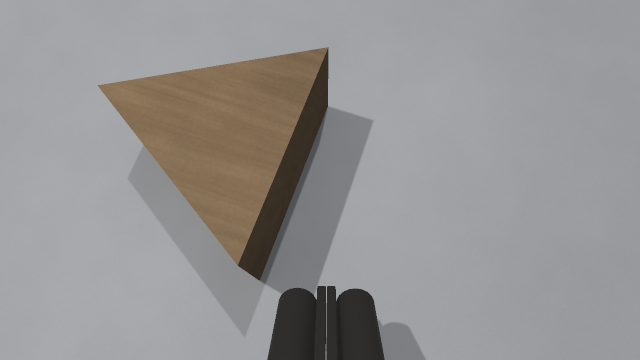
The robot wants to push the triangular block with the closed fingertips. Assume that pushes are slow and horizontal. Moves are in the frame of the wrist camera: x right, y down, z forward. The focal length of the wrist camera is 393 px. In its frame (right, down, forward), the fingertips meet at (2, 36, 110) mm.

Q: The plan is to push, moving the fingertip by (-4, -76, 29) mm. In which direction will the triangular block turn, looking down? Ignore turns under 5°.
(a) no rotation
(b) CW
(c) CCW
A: c
